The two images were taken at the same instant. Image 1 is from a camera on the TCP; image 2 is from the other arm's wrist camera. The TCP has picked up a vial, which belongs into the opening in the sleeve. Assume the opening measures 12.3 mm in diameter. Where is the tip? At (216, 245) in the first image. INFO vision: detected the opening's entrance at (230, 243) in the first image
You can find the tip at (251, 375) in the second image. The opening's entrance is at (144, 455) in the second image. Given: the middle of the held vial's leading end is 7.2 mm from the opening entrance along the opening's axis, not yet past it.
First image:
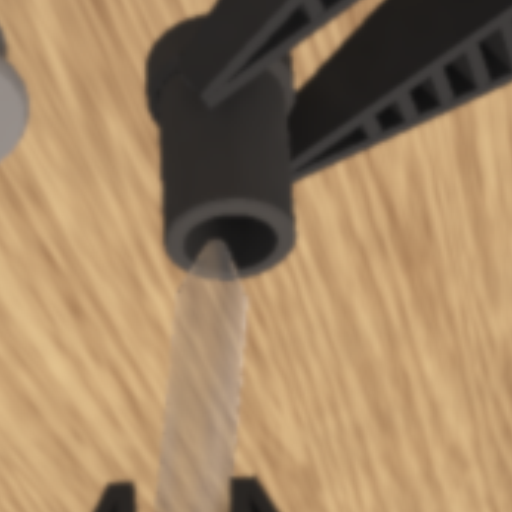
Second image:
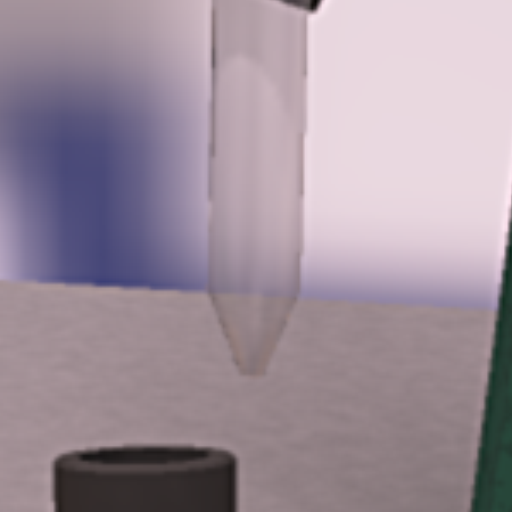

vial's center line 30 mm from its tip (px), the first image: (196, 470)
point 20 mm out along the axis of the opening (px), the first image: (239, 379)
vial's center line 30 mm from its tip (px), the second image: (259, 25)
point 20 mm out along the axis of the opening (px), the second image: (138, 230)
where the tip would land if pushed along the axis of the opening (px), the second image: (252, 455)
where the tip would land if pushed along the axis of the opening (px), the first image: (213, 195)
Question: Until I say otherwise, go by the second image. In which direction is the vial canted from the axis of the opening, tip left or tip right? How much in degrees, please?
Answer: left, 2.0°
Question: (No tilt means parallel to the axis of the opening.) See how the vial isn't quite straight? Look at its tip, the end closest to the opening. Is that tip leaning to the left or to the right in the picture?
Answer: Left
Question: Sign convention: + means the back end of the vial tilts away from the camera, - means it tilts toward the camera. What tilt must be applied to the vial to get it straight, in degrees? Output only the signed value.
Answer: -7.0
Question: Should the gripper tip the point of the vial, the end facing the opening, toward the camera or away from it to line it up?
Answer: Away from it
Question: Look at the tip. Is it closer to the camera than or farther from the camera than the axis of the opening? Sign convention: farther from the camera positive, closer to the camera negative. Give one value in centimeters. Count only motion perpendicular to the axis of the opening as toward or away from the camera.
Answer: -0.14
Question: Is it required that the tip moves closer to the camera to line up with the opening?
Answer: no
